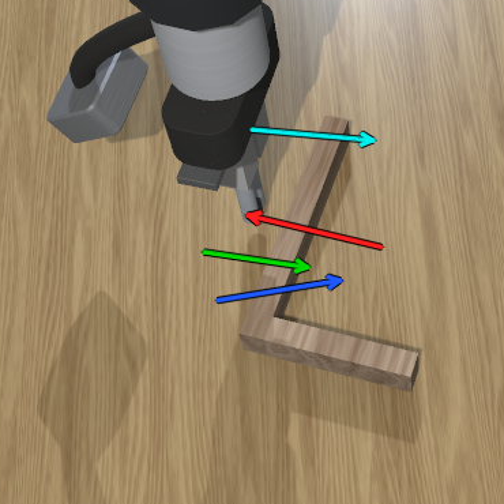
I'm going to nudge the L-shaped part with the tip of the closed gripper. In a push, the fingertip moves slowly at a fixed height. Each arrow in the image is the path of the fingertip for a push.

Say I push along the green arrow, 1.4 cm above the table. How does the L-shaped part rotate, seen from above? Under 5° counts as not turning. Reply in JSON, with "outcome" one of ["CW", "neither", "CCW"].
{"outcome": "neither"}
